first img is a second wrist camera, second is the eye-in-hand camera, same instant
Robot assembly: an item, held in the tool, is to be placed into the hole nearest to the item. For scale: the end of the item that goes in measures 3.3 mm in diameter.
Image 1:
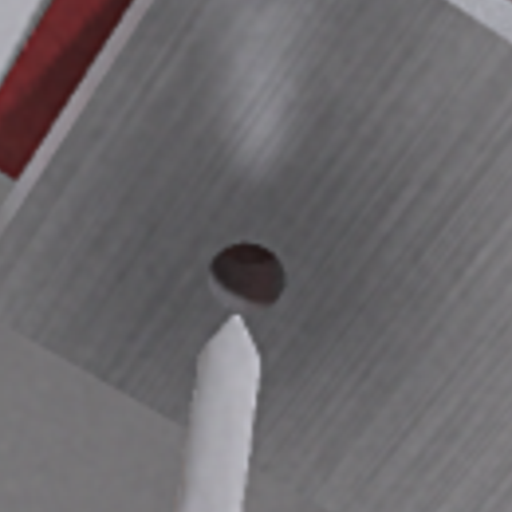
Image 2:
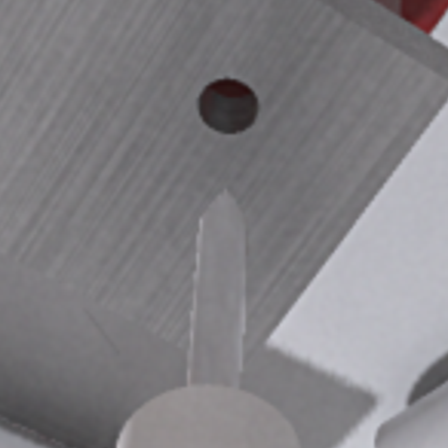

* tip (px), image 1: [236, 318]
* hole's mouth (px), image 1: [246, 278]
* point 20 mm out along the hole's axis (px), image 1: [230, 456]
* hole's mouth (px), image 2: [228, 106]
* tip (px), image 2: [225, 191]
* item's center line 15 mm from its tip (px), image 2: [218, 301]
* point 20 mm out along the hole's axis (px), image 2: [213, 240]
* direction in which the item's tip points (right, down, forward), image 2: [-0.03, -0.61, 0.79]
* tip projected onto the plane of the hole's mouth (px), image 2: [231, 133]
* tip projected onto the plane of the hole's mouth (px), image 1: [243, 243]
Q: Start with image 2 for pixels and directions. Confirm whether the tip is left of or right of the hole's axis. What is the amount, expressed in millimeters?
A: 0 mm
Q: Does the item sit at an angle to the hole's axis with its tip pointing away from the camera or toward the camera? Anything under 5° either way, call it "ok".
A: ok
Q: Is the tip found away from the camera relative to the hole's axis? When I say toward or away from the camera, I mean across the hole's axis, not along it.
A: yes
